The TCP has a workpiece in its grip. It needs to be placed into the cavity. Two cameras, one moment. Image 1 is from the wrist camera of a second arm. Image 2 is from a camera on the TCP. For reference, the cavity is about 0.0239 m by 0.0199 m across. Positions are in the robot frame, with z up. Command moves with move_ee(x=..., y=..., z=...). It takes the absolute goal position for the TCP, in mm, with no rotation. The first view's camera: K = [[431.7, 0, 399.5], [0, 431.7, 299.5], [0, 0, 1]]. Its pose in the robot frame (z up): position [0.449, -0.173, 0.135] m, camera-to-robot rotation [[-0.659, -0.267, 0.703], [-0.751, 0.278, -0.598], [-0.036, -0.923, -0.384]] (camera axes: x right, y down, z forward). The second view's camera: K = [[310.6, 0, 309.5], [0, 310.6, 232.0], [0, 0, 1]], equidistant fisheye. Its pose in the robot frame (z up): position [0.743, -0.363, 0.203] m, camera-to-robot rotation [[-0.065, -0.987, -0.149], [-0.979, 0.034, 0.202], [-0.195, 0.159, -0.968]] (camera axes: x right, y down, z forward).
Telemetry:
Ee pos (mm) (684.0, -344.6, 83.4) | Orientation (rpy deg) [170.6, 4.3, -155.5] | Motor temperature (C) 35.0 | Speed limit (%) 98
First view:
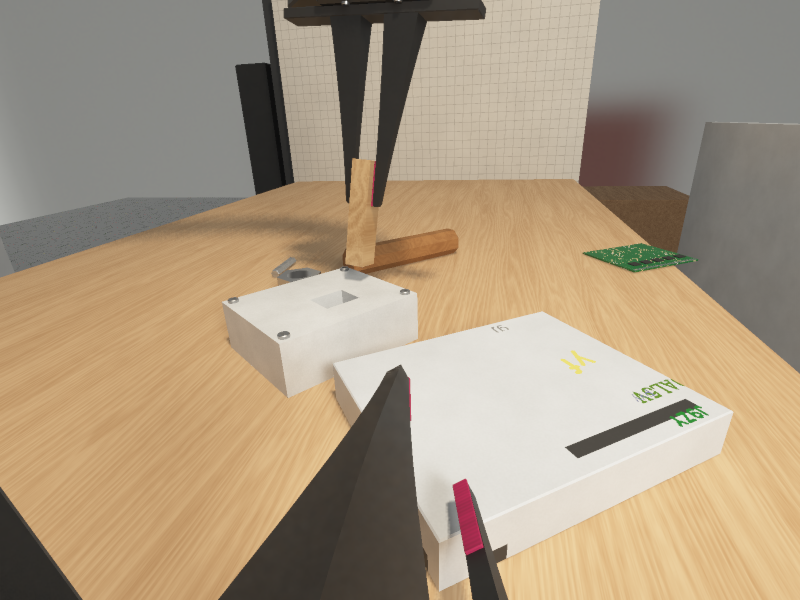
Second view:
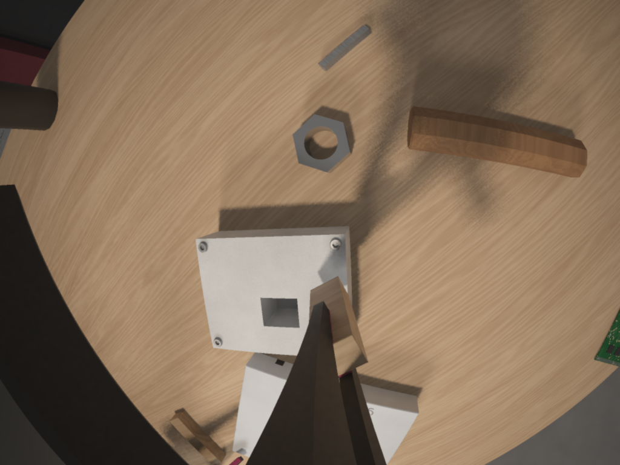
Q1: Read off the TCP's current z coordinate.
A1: 83.4 mm

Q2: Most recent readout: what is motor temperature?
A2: 35.0 C
